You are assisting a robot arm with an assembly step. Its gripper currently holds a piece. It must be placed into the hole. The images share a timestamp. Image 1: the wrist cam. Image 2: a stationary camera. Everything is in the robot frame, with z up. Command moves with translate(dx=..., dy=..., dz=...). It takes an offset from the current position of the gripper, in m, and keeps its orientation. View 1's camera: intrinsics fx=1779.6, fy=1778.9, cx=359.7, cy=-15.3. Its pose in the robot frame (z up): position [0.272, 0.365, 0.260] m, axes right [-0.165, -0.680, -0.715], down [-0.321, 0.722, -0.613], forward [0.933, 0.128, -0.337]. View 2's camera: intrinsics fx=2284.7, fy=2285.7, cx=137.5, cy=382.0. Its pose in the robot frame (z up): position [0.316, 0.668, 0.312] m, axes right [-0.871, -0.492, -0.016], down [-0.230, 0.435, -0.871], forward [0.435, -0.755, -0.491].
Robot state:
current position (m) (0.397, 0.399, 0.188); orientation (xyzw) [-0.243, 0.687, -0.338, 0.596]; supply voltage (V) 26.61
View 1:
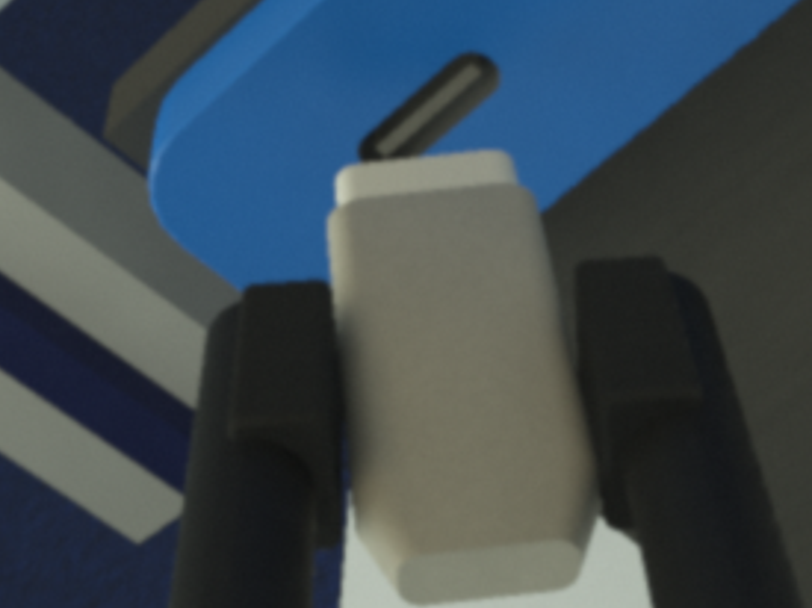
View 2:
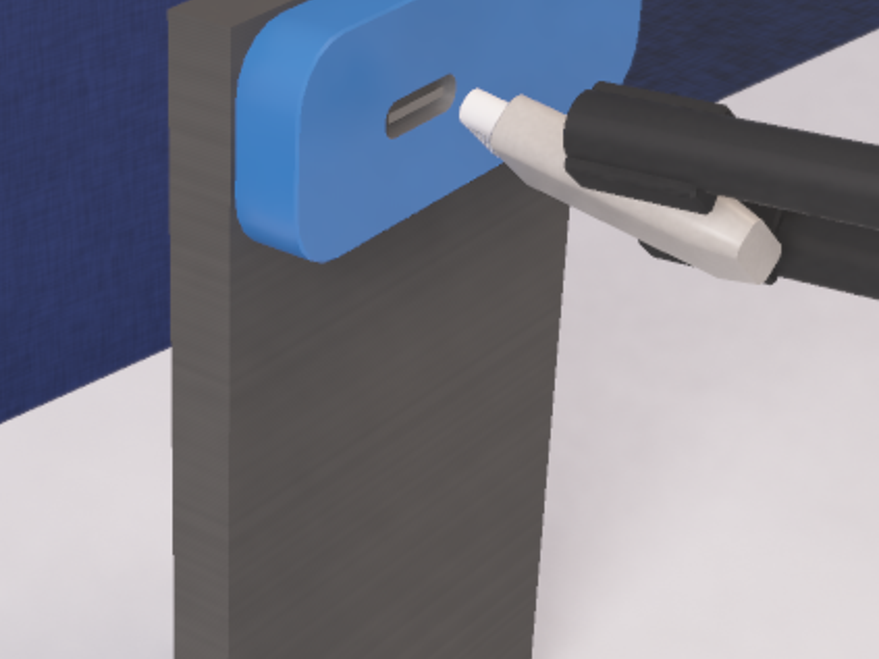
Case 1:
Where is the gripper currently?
(0.397, 0.399, 0.188)

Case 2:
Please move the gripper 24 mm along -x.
translate(dx=-0.024, dy=0.000, dz=0.000)

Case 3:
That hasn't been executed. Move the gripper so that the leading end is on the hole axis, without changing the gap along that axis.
translate(dx=0.000, dy=-0.001, dz=-0.001)
